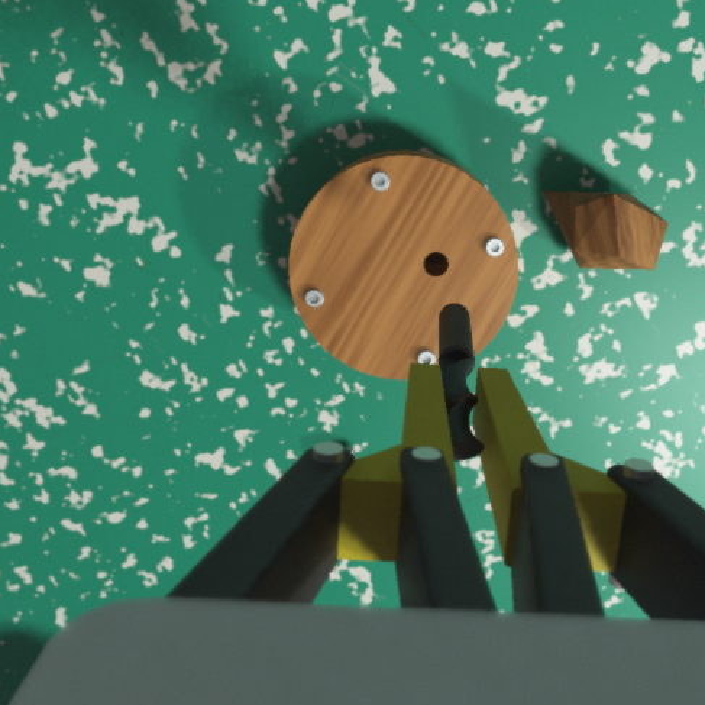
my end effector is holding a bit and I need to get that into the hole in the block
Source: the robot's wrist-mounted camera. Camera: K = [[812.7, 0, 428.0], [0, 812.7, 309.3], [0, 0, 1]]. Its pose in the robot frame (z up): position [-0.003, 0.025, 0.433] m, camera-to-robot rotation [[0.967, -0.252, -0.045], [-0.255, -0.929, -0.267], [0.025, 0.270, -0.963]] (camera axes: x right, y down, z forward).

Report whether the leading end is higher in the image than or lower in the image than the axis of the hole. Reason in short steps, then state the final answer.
Leading end at [454, 317], hole at [436, 264]
Gap along the axis ≈ 64.1 mm
Pushed straight in, it lands at [444, 267]
Its miss has a component of 3.5 px toward the bottom of the picture
Scale that way ≈ 2.7 px/mm
Offset = 3.5 / 2.7 = 1.3 mm
Final answer: lower
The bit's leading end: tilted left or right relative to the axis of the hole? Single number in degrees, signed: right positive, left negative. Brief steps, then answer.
Leading end at [454, 317]
50 mm back along its center line: [457, 383]
If it were straight, that would be at [466, 378]
The difference has a component of 8.7 px left
At about 4.39 px/mm, that's 8.7 / 4.39 = 2.0 mm
Its back end leans asin(2.0 / 50) = 2° that way, so its leading end points right
Final answer: 2
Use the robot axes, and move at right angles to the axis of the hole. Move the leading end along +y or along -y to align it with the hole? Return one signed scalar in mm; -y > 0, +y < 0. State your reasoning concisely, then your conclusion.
Move right ≈ -3.0 mm, along [0.97, -0.26, 0.00]
Move toward the bottom of the picture ≈ -1.3 mm, along [-0.26, -0.97, 0.00]
y: -3.0 × -0.26 + -1.3 × -0.97 = 2.0 mm
Final answer: -2.0
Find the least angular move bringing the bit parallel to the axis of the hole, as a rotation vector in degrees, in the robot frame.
[-1, 3, 0]
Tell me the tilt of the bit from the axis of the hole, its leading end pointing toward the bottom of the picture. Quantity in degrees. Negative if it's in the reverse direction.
-1
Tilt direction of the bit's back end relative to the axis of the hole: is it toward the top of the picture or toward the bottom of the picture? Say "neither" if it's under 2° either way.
neither
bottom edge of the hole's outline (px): [435, 276]
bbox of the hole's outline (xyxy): [423, 252, 448, 276]
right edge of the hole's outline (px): [448, 264]
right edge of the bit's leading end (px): [466, 317]
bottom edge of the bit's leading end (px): [454, 328]
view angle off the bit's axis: 18°
